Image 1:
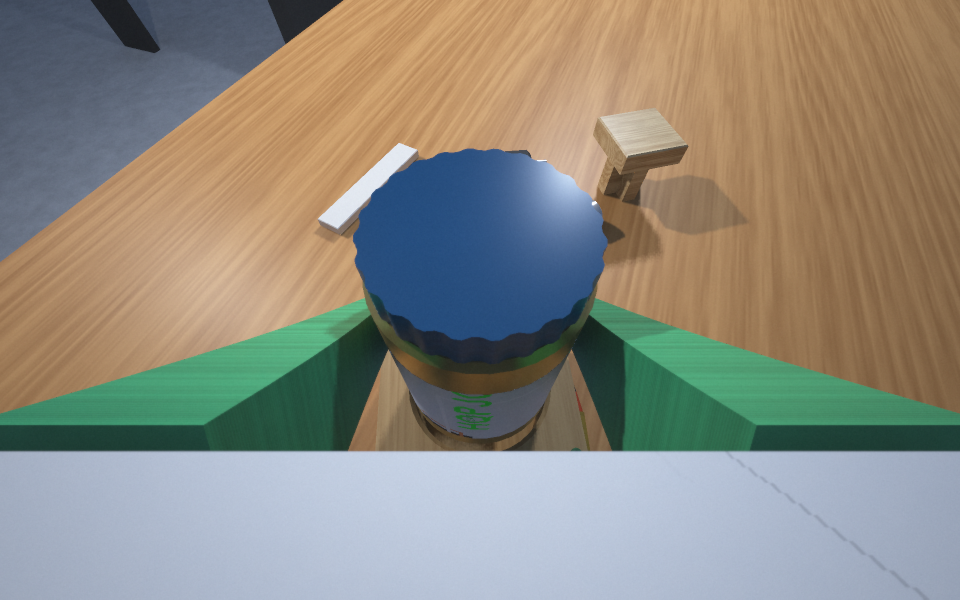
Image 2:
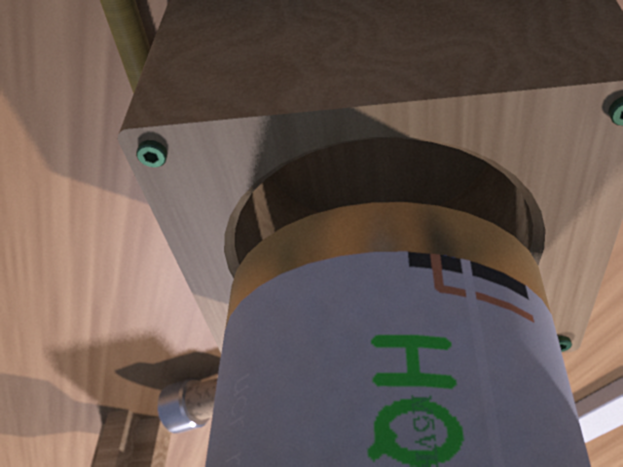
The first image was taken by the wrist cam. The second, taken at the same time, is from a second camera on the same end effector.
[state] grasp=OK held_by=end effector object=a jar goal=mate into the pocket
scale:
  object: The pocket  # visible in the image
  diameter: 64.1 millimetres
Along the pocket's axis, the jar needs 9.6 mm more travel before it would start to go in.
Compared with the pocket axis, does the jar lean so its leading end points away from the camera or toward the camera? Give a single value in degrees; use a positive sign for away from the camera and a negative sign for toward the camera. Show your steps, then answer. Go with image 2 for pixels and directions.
If it were straight, the jar would be seen about 54° from end-on
It's seen about 55° from end-on
Its rear end leans 55 - 54 = 1° away from the camera, so its leading end points toward the camera
Answer: -1
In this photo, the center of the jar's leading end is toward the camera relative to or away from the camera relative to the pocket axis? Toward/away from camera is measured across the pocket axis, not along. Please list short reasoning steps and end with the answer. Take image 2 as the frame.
Image 2: leading end at [382, 299], pocket at [381, 259]
Image 1: leading end at [479, 372], pocket at [479, 382]
Let g be the gap along the axis, d the offset away from image 2's camera, and s the offset to the right in image 2
s ≈ -0.1 mm
In image 2 it looks 8.3 mm out along the axis: 0.78 g + 0.63 d = 8.3
In image 1 it looks 4.4 mm out along the axis: 0.31 g + 0.95 d - 0.04 s = 4.4
Solving: g = 9.4 mm, d = 1.6 mm
Answer: Away
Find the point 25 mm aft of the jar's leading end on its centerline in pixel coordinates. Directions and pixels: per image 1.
[479, 350]
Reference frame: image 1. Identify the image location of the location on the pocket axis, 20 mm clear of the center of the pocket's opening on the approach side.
[479, 367]
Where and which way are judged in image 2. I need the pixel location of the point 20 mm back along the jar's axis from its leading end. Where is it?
[387, 388]
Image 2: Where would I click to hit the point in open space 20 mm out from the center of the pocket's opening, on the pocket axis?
[385, 338]
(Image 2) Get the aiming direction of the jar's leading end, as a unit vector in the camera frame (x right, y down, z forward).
[0.03, -0.76, 0.65]
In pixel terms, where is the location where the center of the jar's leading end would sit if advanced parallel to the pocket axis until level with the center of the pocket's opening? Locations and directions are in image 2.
[381, 263]
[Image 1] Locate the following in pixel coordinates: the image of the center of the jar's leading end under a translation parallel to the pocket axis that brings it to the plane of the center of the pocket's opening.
[479, 379]
